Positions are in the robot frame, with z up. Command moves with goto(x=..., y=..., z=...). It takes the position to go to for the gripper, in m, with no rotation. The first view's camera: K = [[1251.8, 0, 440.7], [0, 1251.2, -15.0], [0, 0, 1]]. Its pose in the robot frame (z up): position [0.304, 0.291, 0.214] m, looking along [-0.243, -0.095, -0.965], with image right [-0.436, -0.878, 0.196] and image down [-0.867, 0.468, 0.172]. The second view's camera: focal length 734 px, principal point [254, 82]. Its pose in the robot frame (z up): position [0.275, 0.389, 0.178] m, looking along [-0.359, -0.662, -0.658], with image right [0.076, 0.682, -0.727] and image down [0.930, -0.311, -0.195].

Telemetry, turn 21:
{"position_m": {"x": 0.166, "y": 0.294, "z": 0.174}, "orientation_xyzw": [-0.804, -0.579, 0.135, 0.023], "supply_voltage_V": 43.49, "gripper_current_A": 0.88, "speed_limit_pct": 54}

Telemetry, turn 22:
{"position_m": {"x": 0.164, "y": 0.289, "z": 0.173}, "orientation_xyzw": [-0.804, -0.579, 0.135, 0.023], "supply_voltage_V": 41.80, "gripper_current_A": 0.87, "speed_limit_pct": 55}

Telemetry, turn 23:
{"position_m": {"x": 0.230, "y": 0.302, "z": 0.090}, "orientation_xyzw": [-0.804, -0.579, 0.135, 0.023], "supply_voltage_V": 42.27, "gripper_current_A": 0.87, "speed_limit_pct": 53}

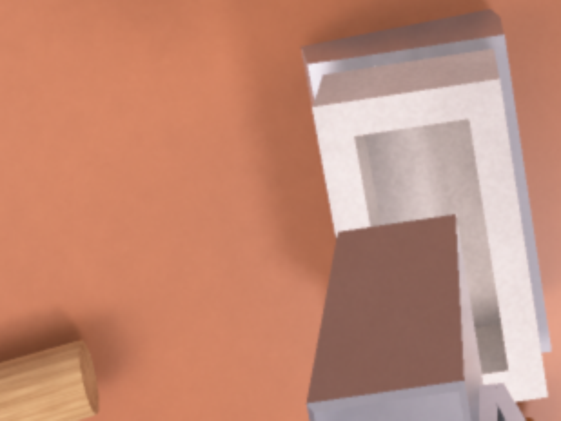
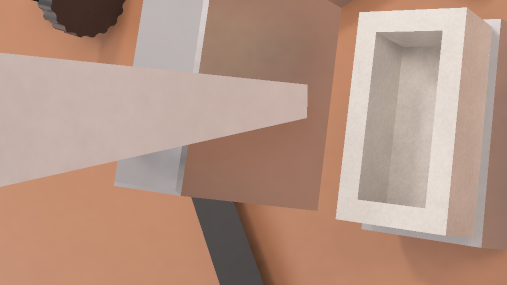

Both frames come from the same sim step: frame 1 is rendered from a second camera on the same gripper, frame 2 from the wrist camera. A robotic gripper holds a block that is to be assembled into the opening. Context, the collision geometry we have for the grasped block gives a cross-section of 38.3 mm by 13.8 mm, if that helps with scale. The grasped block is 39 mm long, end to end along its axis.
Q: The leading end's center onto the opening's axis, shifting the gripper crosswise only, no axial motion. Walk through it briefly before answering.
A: Now at {"x": 0.230, "y": 0.302, "z": 0.090}
Move by {"x": -0.005, "y": 0.001, "z": 0.000}
x: 0.230 - 0.005 = 0.225
y: 0.302 + 0.001 = 0.303
z: 0.090 + 0.000 = 0.090
Final answer: goto(x=0.225, y=0.303, z=0.090)
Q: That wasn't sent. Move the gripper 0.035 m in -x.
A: goto(x=0.195, y=0.302, z=0.090)
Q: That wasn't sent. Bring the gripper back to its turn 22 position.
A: goto(x=0.164, y=0.289, z=0.173)
